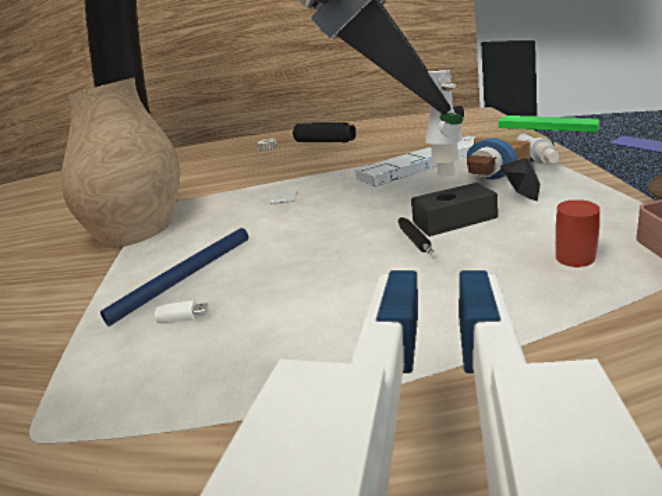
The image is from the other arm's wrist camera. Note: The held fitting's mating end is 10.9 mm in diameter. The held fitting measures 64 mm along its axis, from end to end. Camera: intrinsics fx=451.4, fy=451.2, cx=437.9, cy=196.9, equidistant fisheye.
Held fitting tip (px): (446, 174)
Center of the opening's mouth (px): (445, 197)
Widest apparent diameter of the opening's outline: 19 px
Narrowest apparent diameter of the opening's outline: 7 px
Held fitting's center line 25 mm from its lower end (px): (443, 134)
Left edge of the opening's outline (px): (436, 197)
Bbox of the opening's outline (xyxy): [436, 193, 455, 200]
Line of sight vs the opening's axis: 68.9°
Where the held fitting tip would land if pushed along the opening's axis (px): (447, 196)
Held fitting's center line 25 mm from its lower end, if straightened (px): (443, 135)
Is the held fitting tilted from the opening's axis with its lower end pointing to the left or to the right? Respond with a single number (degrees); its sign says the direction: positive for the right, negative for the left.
0.1
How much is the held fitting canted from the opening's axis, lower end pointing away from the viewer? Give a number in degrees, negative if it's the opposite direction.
-1.6
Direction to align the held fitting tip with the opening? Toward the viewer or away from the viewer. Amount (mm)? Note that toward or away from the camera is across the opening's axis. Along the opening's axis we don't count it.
Unclear from this view: somewhere between 8.0 mm toward and 3.0 mm away. A closer look or another angle would help.
